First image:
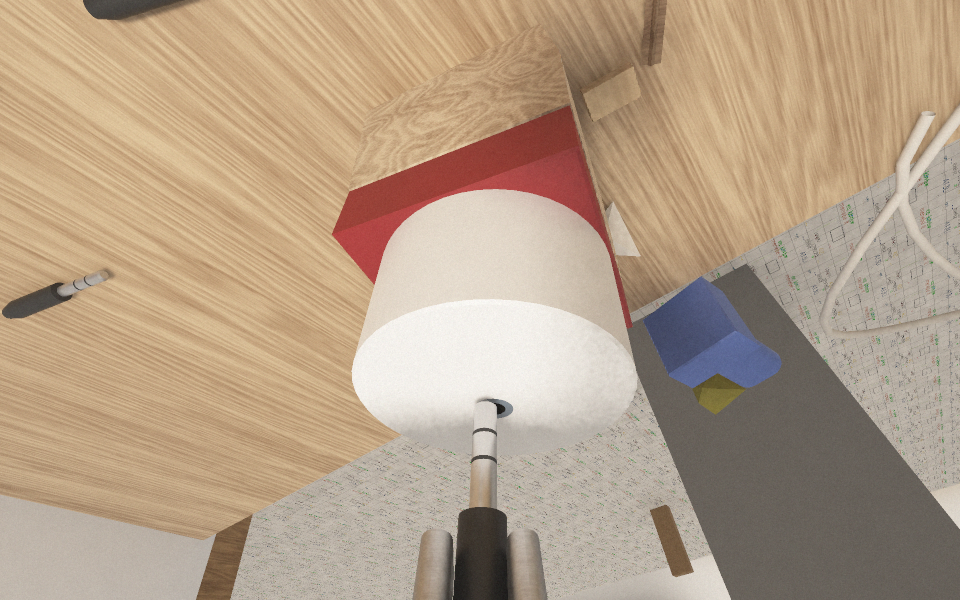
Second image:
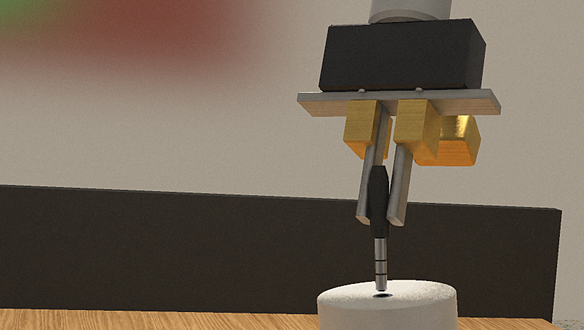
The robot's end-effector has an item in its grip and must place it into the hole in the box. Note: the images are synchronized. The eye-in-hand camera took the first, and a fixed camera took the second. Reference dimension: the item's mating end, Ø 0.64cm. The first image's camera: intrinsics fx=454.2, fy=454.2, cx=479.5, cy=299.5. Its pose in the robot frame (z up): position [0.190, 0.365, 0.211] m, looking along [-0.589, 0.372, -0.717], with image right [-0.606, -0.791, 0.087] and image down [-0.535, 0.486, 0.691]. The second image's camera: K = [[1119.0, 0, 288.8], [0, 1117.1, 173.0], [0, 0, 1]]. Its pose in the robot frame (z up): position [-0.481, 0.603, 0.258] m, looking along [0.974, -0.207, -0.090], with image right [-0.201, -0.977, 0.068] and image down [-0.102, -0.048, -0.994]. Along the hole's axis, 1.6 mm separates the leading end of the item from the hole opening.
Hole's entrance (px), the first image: (493, 408)
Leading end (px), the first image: (485, 405)
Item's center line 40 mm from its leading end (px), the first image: (481, 566)
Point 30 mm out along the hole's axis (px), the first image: (491, 521)
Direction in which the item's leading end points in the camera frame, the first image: [0.03, -0.67, 0.74]
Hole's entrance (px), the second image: (382, 295)
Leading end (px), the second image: (381, 291)
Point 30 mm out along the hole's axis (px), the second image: (379, 241)
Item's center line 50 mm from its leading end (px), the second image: (379, 200)
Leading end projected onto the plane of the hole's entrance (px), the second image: (381, 293)
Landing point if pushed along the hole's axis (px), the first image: (485, 400)
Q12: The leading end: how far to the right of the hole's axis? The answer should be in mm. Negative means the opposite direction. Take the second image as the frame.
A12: -0.5
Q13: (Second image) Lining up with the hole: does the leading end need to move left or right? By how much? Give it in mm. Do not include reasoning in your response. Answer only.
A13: Right, 0.5 mm
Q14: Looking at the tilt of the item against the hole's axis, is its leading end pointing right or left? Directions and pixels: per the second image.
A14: Left
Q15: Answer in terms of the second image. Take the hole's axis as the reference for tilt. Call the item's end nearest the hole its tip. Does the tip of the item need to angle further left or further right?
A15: Further right
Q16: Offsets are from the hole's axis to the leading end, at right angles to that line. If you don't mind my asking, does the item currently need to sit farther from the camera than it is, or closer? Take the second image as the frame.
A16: closer
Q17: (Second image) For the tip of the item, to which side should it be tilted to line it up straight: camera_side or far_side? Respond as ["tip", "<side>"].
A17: ["tip", "far_side"]
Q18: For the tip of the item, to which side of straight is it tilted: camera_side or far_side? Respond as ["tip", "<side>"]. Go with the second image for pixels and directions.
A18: ["tip", "camera_side"]
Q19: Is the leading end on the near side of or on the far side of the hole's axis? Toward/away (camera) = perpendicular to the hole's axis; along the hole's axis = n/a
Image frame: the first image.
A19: Near side
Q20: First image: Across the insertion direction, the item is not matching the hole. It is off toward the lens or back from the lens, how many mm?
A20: Toward the lens, 4.6 mm.
